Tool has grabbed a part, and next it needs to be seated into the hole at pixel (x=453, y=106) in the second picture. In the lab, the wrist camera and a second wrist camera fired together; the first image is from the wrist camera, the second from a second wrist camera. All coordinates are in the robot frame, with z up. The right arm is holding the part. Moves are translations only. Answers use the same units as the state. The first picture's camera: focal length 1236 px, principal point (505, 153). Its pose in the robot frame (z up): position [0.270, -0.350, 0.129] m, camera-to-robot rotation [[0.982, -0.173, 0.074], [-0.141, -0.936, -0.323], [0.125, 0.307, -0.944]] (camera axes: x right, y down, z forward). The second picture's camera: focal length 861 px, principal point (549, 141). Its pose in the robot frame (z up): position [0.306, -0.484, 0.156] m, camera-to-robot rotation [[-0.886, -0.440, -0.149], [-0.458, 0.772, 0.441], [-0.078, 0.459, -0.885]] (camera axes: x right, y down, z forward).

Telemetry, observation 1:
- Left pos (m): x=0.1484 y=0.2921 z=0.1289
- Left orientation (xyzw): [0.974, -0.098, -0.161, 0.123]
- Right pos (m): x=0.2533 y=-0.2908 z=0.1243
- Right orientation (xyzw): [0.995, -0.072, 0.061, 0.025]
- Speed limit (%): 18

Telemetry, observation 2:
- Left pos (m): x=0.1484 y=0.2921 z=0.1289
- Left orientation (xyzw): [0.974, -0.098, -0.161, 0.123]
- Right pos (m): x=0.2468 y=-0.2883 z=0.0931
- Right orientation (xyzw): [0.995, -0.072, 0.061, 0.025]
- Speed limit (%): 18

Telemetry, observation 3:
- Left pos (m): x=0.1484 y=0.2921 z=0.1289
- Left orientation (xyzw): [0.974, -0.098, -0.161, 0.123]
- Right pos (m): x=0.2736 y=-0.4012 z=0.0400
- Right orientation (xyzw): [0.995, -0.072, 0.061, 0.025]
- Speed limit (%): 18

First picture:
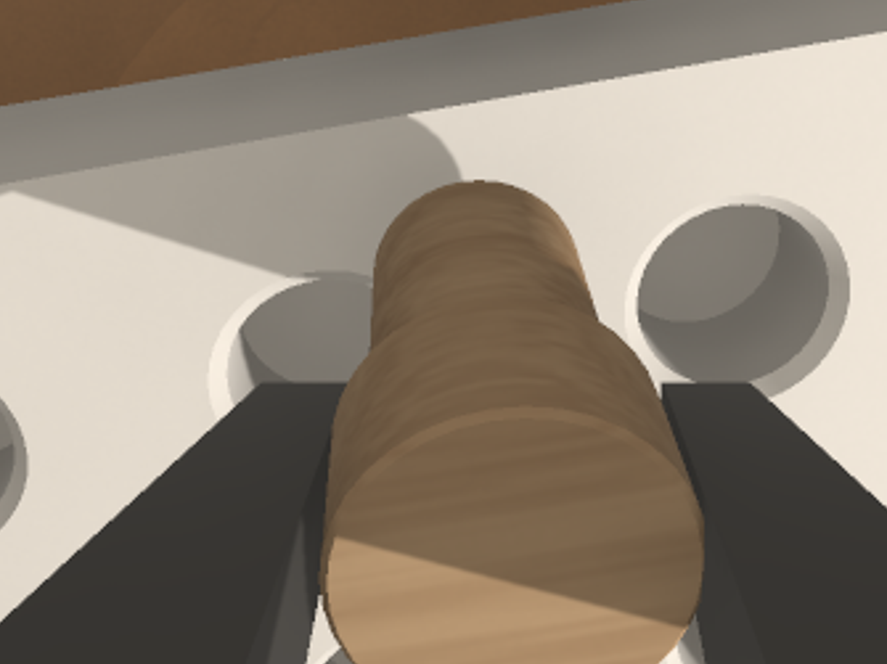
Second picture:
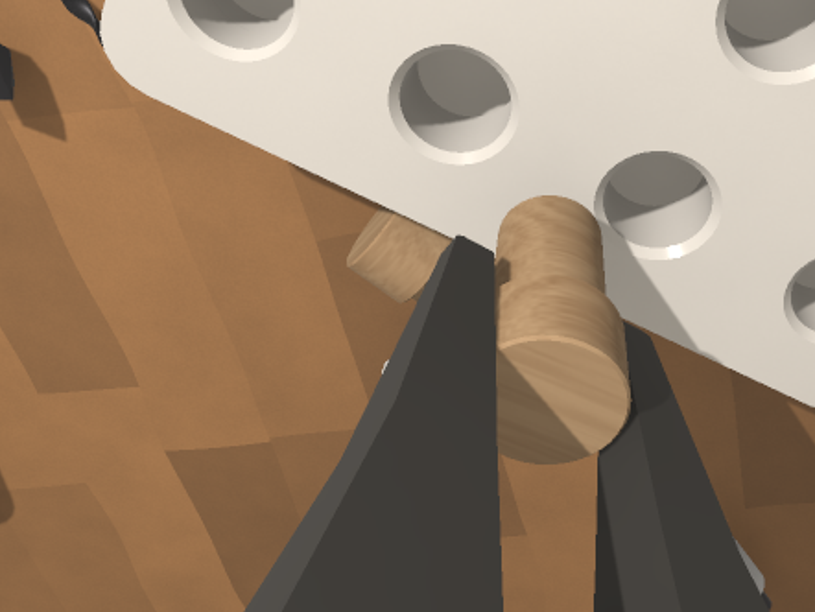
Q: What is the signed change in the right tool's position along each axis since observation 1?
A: x=0.0203 y=-0.1104 z=-0.0843

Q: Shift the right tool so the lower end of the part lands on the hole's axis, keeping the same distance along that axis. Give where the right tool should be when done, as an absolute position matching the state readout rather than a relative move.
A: x=0.3008 y=-0.4134 z=0.0400

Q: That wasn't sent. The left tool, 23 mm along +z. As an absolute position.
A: x=0.1484 y=0.2921 z=0.1519
